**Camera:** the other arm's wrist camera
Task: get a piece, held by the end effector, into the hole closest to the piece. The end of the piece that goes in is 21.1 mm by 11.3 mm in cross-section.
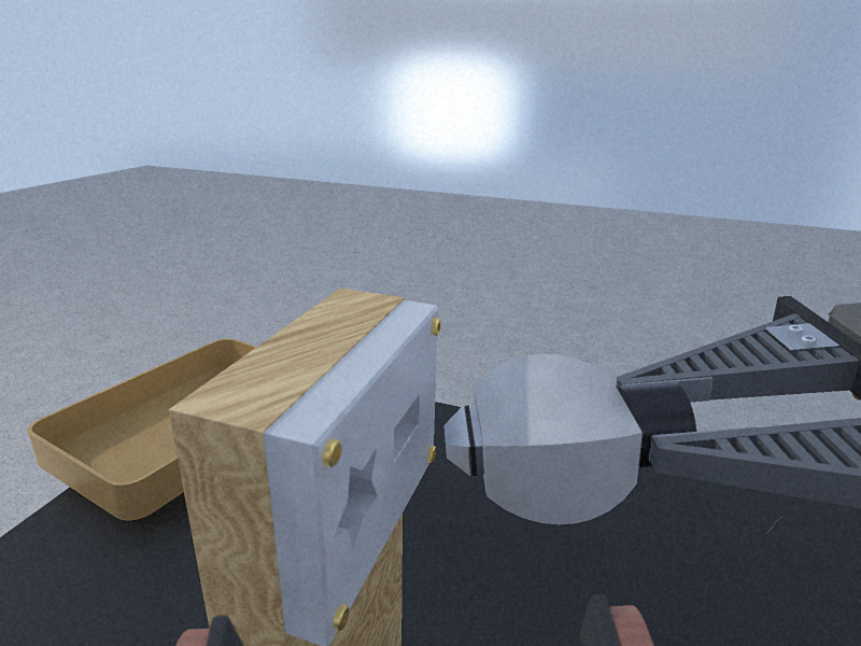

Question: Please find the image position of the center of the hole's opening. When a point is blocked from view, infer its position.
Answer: (407, 427)
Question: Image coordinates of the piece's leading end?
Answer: (445, 441)
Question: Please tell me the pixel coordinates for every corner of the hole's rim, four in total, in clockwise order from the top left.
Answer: (419, 394), (418, 424), (394, 461), (394, 429)
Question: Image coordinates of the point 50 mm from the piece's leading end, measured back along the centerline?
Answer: (601, 428)
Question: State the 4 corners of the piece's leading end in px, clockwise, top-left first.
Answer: (443, 425), (445, 438), (446, 457), (445, 444)
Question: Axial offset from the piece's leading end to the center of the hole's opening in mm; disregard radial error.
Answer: 12.1 mm
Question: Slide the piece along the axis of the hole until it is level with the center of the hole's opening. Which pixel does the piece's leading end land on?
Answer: (410, 433)
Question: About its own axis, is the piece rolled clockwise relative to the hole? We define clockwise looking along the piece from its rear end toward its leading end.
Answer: No
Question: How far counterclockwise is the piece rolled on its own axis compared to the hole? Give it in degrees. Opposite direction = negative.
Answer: 4
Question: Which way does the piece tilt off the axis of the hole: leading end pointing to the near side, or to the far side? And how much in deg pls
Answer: Near side, 13°
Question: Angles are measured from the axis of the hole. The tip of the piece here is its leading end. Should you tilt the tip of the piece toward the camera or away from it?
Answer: away
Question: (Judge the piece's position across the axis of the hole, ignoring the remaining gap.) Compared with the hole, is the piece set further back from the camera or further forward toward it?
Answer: Further back
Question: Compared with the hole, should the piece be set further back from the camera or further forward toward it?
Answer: Further forward
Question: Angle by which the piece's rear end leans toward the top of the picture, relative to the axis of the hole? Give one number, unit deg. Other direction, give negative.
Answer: 17
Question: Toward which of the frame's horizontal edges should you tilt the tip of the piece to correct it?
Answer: Toward the top edge
